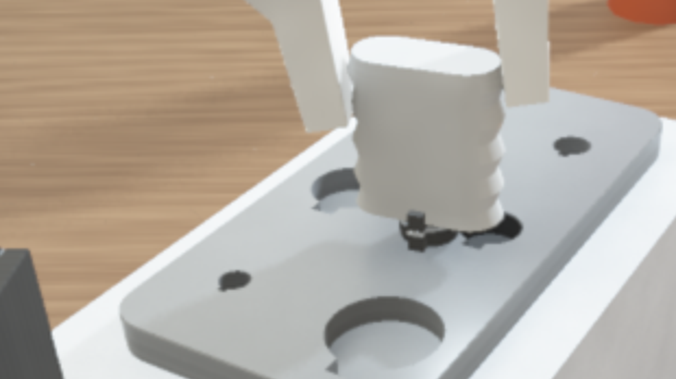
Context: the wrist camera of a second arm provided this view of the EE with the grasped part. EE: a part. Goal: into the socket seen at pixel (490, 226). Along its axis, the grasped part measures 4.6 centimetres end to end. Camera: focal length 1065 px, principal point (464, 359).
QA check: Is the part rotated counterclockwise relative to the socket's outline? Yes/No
Yes

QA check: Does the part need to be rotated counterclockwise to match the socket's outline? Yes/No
No

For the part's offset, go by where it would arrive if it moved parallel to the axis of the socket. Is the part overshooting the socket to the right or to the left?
left

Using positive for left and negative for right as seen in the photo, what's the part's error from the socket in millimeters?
+15.1 mm

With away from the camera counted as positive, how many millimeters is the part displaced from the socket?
-4.7 mm
